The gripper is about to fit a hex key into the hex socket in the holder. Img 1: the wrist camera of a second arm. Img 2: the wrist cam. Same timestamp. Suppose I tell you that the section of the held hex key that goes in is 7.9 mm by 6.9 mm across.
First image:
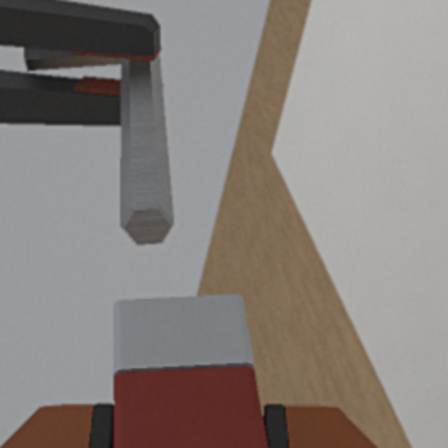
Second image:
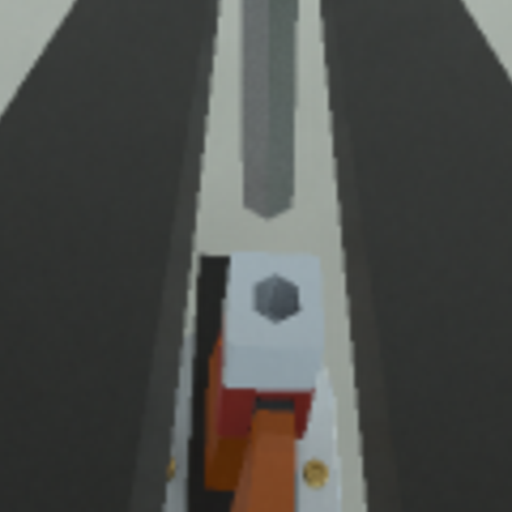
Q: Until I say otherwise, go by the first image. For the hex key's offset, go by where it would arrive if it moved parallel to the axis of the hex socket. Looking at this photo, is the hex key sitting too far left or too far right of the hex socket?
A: It's sitting too far left.
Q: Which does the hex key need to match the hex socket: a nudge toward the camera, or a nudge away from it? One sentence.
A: It needs a nudge toward the camera.
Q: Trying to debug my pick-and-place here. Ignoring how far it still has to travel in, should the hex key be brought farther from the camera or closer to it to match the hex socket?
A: Closer
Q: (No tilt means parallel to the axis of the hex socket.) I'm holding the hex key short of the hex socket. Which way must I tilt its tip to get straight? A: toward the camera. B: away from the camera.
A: B
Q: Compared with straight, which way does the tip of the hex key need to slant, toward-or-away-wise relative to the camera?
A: Away from the camera
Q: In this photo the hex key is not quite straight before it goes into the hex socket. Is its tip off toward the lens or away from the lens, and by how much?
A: Toward the lens, 6°
